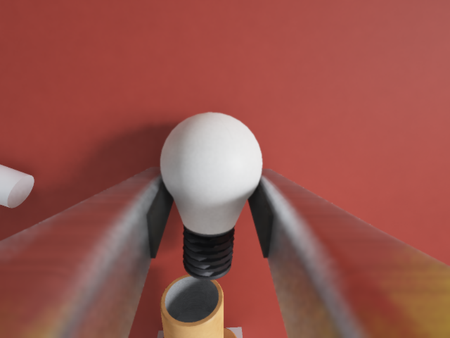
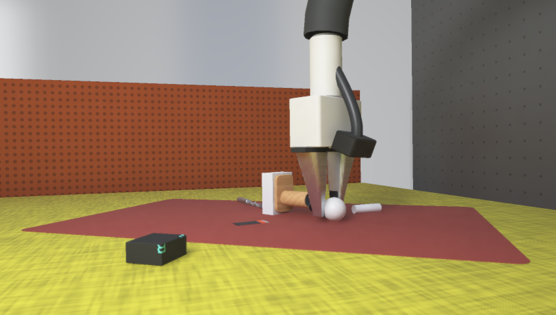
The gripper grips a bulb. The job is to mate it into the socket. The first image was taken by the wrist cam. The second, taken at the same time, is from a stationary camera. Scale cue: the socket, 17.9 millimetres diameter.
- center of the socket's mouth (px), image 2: (309, 200)
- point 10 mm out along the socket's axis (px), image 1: (190, 274)
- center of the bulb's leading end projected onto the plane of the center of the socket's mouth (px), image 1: (208, 284)
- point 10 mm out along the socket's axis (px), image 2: (315, 200)
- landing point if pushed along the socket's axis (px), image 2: (306, 204)

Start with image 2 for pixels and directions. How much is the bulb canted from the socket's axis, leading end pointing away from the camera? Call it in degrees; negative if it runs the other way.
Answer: 3
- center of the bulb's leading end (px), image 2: (312, 204)
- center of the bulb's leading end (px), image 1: (207, 263)

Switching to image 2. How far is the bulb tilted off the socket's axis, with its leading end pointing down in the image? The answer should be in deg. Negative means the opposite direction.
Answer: -4

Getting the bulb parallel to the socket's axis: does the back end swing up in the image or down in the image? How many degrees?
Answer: up, 4 degrees

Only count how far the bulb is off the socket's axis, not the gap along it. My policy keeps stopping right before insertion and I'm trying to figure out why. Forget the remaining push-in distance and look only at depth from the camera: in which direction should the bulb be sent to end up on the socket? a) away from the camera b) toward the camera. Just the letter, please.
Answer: a

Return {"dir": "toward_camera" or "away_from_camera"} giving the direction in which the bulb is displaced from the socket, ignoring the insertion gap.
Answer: {"dir": "toward_camera"}
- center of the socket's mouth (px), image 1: (192, 296)
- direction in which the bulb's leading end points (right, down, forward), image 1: [-0.06, 0.95, 0.30]
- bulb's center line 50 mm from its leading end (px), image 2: (343, 211)
